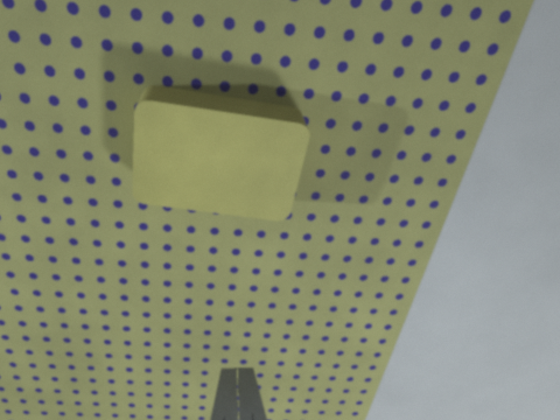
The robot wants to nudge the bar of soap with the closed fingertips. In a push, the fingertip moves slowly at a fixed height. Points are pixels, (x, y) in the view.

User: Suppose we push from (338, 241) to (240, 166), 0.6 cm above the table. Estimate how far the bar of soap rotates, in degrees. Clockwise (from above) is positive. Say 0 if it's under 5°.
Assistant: 0
